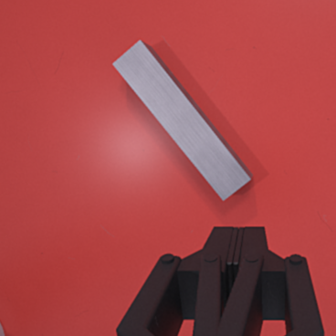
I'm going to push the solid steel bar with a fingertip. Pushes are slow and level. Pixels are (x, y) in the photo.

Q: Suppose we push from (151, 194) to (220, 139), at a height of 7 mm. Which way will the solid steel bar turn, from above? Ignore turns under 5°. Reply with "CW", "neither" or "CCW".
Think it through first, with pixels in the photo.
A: In the photo, it goes mostly right.
The center of mass is at (186, 122).
The push's line passes below the center of mass.
Pushing right, below the center of mass, turns it counterclockwise.
Answer: CCW
